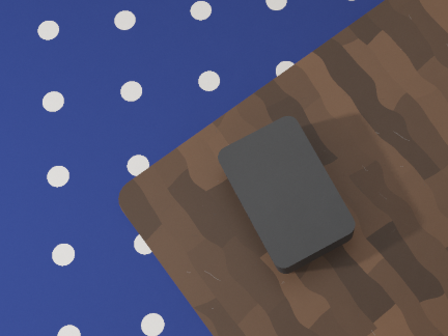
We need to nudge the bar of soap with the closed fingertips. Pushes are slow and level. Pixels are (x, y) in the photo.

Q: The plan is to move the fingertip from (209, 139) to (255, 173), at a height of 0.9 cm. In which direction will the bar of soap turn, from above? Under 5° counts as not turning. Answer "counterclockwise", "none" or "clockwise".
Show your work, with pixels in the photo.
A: In the photo, it goes mostly right.
The center of mass is at (286, 195).
The push's line passes through the center of mass.
Pushing right, through the center of mass, slides it with almost no turn.
Answer: none
